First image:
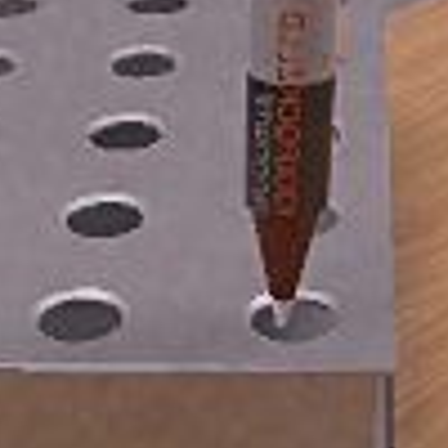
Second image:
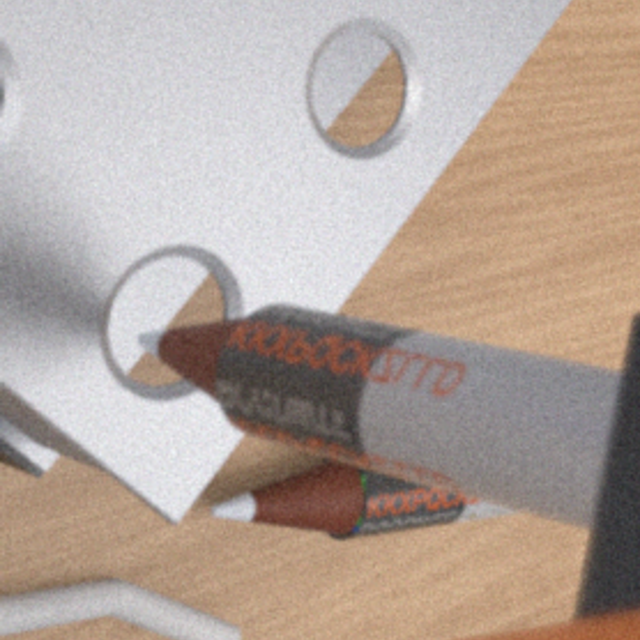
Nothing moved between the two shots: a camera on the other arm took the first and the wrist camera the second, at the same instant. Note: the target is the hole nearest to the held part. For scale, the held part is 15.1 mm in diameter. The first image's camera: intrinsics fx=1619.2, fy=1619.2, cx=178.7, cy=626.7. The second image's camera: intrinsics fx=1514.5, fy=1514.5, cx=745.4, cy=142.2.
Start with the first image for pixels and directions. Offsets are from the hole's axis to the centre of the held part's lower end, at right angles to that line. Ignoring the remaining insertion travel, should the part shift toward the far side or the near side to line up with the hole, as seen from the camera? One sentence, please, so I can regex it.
It should shift toward the far side.
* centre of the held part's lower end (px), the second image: (142, 338)
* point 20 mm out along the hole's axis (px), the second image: (270, 348)
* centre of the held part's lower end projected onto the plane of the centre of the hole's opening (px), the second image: (141, 338)
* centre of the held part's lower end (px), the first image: (281, 325)

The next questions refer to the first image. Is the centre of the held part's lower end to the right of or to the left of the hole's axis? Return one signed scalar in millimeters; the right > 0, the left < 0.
-2.3

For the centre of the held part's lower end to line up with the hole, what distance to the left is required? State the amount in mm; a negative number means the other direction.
-2.3
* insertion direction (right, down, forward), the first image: [0.05, 0.75, 0.66]
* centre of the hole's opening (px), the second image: (174, 322)
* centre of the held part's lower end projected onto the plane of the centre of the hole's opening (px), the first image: (281, 326)

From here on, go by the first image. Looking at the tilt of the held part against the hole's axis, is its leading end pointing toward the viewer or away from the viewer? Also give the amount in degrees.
toward, 3°

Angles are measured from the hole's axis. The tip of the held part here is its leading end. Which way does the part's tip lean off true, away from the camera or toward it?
Toward
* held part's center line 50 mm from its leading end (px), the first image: (291, 54)
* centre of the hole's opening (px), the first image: (293, 315)
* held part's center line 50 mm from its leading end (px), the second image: (432, 408)

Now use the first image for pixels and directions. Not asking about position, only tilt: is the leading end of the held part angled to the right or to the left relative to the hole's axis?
left
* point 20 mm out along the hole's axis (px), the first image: (293, 216)
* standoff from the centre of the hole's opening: 0.2 mm
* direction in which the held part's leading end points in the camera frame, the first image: [0.00, 0.78, 0.62]
